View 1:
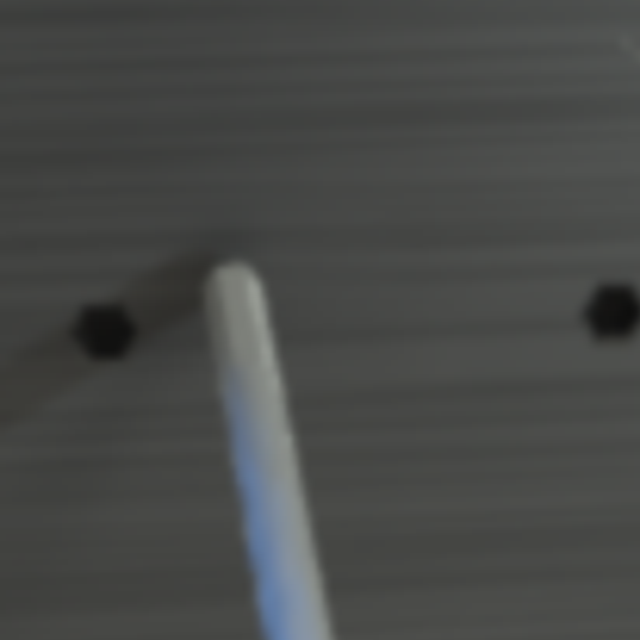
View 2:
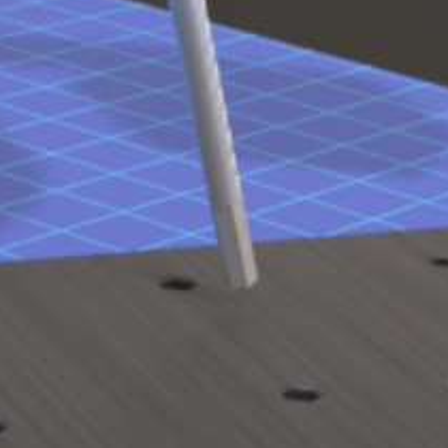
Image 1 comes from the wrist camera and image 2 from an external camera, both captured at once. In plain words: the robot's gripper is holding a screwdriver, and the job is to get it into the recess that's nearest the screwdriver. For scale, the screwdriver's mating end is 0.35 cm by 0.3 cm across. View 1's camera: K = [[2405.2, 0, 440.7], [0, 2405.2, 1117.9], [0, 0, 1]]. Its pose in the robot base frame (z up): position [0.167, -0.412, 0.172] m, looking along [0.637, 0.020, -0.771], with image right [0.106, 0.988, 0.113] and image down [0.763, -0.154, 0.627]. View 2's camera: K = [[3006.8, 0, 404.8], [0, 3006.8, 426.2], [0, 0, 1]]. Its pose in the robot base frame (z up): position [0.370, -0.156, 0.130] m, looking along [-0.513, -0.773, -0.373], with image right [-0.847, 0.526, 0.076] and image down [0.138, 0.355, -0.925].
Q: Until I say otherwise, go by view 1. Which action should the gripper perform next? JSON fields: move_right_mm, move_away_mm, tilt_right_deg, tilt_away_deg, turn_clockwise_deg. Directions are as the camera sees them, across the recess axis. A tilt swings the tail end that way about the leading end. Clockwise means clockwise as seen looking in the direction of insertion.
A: {"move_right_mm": -8.1, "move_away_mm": 3.9, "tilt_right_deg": -3, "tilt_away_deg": -16, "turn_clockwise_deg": 0}
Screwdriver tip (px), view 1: [231, 284]
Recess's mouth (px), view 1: [104, 336]
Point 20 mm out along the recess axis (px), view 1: [105, 469]
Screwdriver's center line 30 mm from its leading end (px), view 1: [294, 620]
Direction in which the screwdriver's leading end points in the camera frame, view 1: [-0.17, -0.81, 0.57]
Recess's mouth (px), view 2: [177, 283]
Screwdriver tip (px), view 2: [241, 282]
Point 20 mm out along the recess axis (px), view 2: [186, 102]
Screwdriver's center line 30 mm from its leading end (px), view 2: [190, 21]
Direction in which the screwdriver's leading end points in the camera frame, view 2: [0.14, 0.84, 0.52]
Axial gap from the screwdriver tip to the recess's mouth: 3 mm
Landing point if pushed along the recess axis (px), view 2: [240, 305]
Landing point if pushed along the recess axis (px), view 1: [229, 270]

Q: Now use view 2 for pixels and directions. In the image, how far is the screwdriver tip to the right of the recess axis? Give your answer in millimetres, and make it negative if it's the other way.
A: 7

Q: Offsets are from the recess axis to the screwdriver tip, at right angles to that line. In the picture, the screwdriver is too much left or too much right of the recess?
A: Too much right
